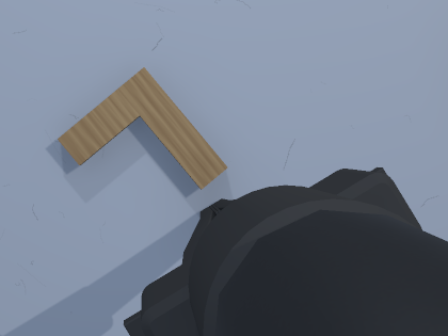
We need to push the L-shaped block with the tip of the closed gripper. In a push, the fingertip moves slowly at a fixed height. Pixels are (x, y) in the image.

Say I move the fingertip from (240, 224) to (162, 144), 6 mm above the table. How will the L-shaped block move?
It slides along with almost no turn.
